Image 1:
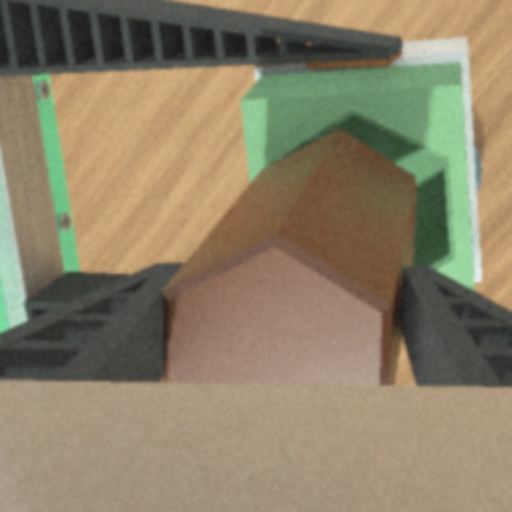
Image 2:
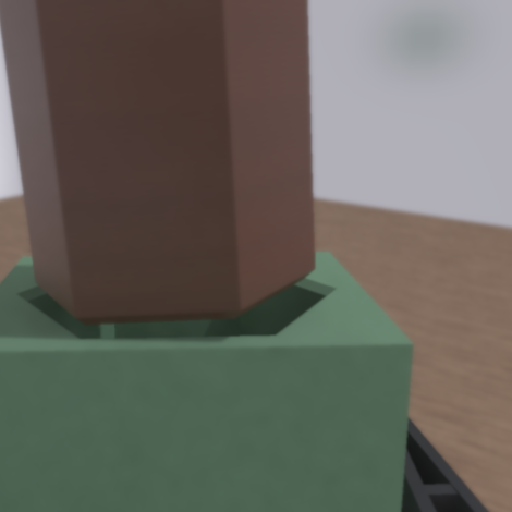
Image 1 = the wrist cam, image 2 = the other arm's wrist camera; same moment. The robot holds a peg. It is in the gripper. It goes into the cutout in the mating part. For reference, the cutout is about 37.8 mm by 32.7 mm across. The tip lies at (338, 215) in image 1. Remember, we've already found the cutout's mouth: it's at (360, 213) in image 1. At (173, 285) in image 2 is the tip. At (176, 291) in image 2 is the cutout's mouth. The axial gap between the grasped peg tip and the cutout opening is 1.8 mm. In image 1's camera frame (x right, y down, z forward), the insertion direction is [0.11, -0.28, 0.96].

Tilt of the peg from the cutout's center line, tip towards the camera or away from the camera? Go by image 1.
away

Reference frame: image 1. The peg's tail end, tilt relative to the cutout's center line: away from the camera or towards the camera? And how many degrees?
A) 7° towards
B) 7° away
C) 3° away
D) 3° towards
D

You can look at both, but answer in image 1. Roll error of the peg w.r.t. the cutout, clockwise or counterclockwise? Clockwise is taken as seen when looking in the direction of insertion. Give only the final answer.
clockwise

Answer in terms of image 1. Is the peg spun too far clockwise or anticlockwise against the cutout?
clockwise

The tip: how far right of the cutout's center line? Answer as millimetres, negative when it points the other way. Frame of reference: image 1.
-3.9

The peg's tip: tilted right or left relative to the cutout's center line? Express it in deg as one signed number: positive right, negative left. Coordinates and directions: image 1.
1

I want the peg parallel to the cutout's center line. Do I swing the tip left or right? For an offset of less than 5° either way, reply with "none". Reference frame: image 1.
none
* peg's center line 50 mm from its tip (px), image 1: (301, 298)
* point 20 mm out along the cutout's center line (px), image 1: (351, 248)
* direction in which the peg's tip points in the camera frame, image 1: [0.12, -0.21, 0.97]
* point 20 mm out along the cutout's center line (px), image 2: (174, 127)
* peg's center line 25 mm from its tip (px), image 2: (154, 66)
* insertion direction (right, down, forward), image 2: [0.01, 0.96, 0.28]
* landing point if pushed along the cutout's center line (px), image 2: (173, 300)
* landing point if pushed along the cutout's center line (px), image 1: (339, 212)

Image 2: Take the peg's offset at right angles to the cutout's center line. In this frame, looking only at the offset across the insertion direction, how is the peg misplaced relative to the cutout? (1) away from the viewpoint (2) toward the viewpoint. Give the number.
2
